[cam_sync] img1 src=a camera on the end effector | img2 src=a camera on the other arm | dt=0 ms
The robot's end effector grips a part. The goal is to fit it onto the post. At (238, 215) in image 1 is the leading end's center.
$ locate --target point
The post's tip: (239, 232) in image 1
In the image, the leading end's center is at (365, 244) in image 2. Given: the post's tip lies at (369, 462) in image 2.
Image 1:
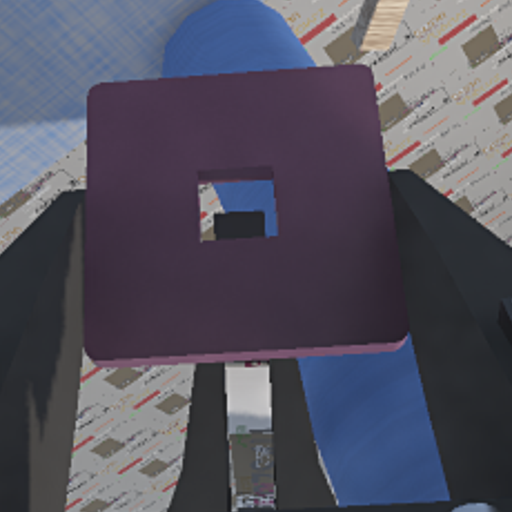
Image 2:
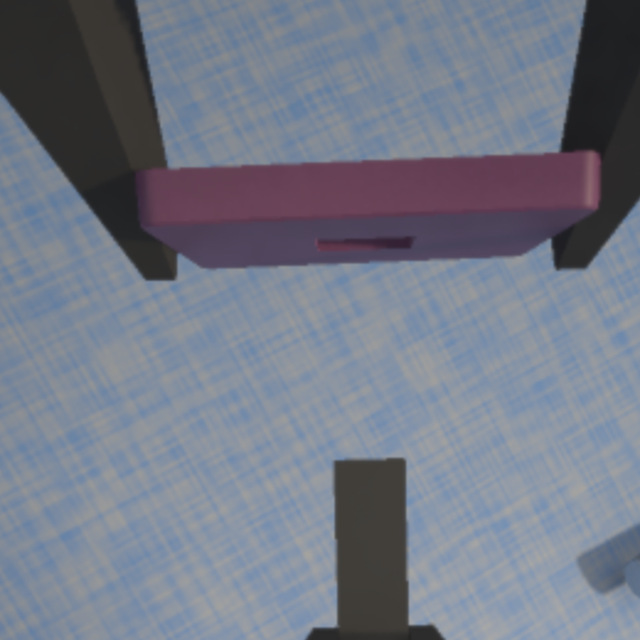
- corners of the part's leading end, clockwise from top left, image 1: (93, 99), (368, 79), (406, 351), (90, 370)
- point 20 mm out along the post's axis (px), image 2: (365, 310)
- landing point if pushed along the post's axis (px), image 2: (370, 451)
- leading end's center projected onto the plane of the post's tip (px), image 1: (242, 294)
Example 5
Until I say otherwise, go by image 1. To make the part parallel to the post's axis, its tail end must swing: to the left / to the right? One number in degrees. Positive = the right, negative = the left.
0.7
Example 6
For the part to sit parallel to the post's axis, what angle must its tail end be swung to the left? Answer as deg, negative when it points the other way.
-0.7
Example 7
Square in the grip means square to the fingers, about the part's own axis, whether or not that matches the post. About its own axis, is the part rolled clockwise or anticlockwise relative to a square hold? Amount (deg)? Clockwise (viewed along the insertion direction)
anticlockwise, 0.1 degrees
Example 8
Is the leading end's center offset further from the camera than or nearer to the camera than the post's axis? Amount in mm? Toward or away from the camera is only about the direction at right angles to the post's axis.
nearer, 13.2 mm
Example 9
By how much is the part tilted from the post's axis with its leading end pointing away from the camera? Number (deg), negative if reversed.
11.3
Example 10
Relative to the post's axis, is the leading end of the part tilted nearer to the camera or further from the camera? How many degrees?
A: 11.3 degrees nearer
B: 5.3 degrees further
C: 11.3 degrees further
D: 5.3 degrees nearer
C
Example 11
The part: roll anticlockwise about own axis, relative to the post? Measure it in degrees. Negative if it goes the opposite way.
1.3
